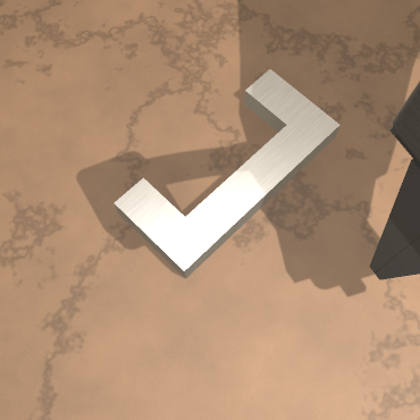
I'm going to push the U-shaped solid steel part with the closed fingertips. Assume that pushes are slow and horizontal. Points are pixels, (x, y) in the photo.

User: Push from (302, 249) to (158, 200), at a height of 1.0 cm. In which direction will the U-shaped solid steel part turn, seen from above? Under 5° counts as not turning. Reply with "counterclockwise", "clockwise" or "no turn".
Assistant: clockwise
